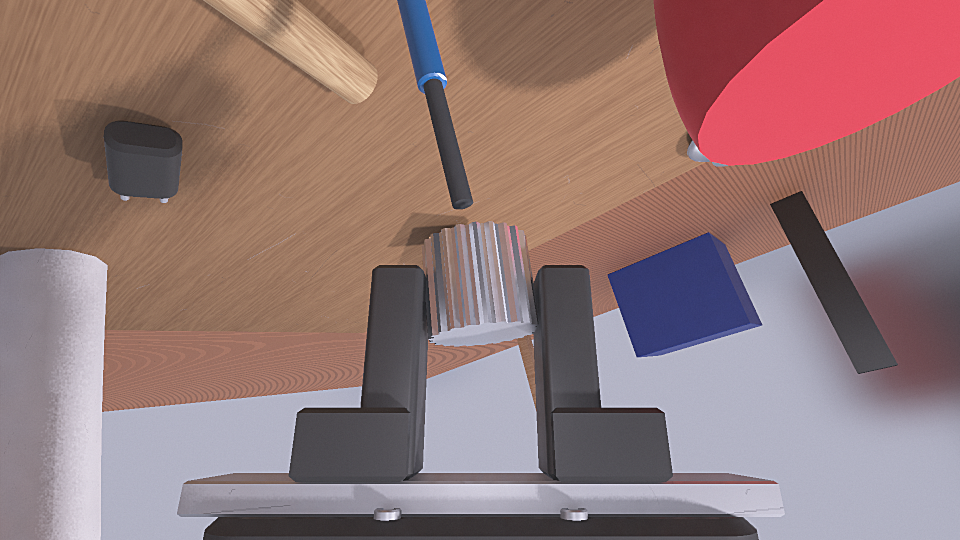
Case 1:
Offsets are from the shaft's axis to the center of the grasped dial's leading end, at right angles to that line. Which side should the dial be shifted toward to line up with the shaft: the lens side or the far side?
the lens side
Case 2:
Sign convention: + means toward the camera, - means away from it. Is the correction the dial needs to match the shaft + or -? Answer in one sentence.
The correction is +.
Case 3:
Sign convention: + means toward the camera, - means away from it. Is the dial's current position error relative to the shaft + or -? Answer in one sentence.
The error is -.
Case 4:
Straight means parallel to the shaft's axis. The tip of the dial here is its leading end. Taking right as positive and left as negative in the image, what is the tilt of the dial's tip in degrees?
7°
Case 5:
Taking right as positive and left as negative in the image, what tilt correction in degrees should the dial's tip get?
-7°
